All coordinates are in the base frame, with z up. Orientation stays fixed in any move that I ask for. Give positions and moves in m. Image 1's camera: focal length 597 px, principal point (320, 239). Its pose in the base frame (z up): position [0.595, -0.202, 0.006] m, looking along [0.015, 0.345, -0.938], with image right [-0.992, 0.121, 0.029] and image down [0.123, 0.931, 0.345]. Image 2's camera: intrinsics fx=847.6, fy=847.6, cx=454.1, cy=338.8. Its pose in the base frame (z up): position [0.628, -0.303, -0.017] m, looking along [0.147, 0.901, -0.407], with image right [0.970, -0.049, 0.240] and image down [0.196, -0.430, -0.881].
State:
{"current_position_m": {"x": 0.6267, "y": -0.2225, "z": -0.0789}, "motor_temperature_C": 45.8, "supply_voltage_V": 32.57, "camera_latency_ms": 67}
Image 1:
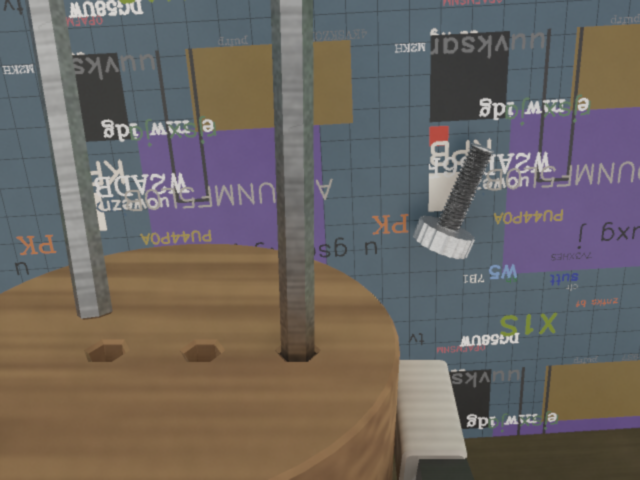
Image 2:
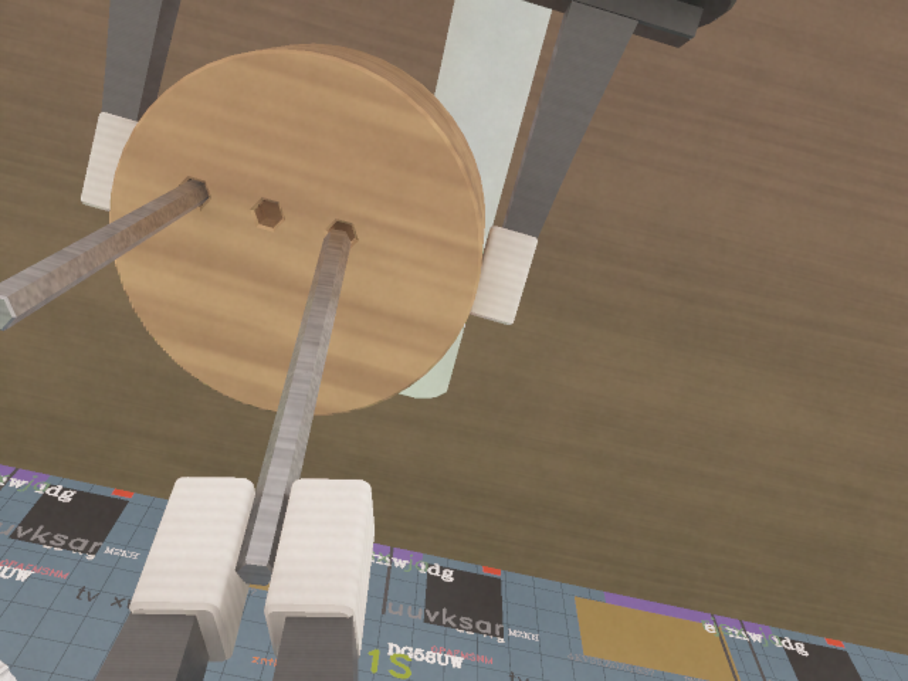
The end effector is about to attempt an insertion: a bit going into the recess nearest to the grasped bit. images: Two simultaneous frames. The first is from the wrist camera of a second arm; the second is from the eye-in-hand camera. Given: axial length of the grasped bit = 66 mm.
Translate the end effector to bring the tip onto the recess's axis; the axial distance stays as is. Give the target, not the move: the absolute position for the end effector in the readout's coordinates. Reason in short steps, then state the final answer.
Now at {"x": 0.6267, "y": -0.2225, "z": -0.0789}
Move by {"x": -0.0004, "y": 0.0000, "z": -0.0010}
x: 0.6267 - 0.0004 = 0.6263
y: -0.2225 + 0.0000 = -0.2225
z: -0.0789 - 0.0010 = -0.0799
So: {"x": 0.6263, "y": -0.2225, "z": -0.0799}
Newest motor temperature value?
45.8 C
